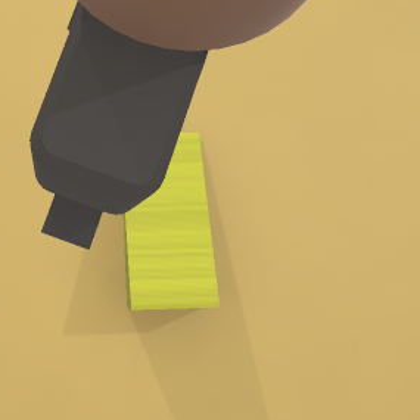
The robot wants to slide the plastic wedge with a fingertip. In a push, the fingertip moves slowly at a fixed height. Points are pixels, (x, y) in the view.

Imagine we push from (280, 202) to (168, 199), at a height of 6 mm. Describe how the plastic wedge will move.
It slides, and turns counterclockwise by about 30° (seen from above).
